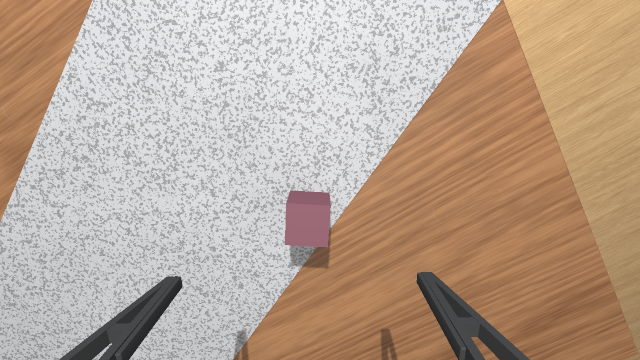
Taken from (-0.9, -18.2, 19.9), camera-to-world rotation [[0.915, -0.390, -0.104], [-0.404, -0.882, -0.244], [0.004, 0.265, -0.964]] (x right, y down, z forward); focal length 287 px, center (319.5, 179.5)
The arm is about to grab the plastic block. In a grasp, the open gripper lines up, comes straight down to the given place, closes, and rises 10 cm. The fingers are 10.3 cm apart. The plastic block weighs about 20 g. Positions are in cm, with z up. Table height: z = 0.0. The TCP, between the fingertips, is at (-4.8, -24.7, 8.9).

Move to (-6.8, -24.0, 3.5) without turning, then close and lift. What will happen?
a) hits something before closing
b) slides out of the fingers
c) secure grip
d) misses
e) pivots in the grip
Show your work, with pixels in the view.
Open fingertips: (188, 231) and (354, 228)
Their height above the table: 3.5 cm
Way in: clear.
Between the pads: nothing. They close 0.8 cm short of it.
Answer: d

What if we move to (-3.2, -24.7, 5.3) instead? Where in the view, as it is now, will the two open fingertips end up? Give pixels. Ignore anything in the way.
(236, 232) and (422, 229)

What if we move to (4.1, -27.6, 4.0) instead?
(373, 217) and (546, 214)

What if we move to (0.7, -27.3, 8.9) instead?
(321, 283) and (554, 279)

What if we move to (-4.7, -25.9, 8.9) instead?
(197, 301) and (426, 297)
